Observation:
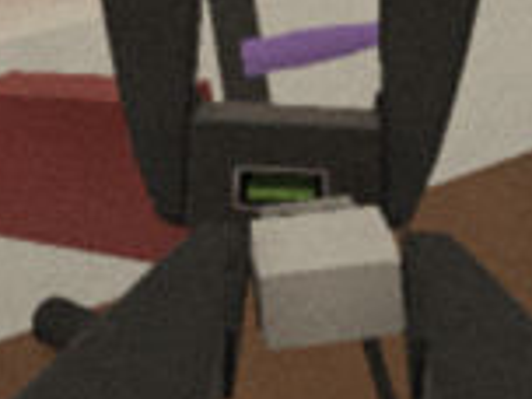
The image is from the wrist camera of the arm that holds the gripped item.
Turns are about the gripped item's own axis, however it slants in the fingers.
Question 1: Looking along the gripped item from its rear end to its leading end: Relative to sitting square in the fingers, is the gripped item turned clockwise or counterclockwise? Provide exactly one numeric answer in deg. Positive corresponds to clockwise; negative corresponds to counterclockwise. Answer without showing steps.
-8

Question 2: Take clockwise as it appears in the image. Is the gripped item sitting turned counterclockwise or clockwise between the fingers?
Counterclockwise

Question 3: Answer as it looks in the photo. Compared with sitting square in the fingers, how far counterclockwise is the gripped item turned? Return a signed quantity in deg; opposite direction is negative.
8
